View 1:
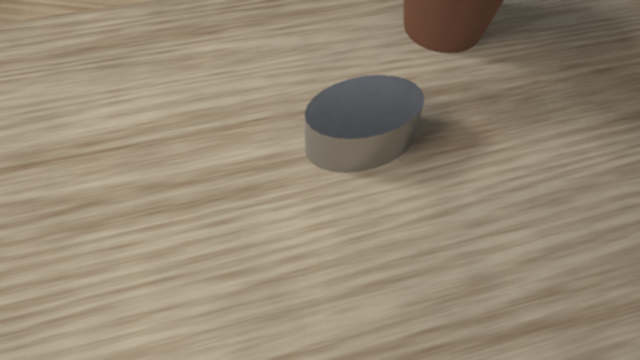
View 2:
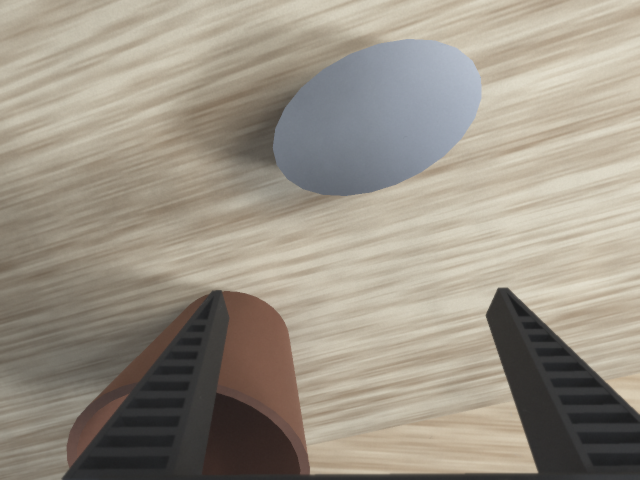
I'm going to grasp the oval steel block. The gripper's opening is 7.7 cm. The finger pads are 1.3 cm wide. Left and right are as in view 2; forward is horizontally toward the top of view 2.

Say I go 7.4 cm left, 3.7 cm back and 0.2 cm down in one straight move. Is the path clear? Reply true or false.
false
